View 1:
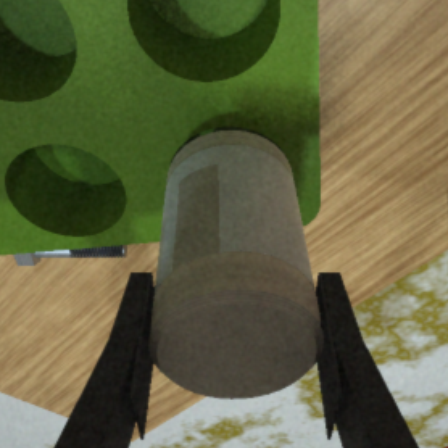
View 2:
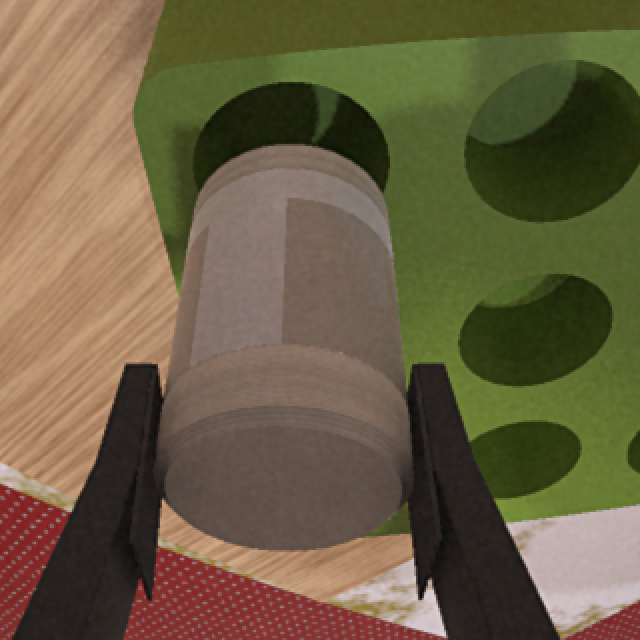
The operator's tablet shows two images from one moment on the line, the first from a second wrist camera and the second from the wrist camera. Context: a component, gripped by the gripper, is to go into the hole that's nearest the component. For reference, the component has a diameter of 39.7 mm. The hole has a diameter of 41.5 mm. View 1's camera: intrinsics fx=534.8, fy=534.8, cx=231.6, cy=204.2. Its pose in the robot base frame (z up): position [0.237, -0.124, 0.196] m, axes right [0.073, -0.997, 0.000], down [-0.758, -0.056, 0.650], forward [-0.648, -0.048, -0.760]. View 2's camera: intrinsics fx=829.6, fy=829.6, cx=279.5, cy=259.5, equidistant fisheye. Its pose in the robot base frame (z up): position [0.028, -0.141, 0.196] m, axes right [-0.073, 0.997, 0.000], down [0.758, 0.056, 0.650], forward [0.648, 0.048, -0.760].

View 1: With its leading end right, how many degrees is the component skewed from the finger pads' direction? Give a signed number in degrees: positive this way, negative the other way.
-2
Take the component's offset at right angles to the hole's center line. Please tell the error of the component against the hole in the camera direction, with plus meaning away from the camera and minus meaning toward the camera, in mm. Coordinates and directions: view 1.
-6.3 mm
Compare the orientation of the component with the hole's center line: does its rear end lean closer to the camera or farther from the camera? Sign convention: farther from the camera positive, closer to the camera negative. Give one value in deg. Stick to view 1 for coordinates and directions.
-1
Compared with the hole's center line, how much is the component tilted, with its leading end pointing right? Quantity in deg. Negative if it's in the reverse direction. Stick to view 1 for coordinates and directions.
-2
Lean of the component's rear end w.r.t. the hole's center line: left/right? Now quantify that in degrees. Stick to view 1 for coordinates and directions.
right, 2°
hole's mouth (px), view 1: (229, 178)
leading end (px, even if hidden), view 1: (229, 180)
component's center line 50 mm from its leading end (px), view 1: (234, 301)
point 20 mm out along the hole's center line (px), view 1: (229, 218)
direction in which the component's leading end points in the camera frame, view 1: [-0.03, -0.63, 0.77]
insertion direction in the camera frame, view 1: [0.00, -0.65, 0.76]
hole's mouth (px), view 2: (291, 168)
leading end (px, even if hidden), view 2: (291, 219)
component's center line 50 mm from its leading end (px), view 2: (285, 414)
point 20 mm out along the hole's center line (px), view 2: (292, 227)
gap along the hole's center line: 9.1 mm
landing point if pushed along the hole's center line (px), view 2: (290, 193)
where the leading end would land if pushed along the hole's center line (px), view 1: (229, 163)
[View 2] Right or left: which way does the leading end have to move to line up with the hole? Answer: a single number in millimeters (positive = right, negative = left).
0.3
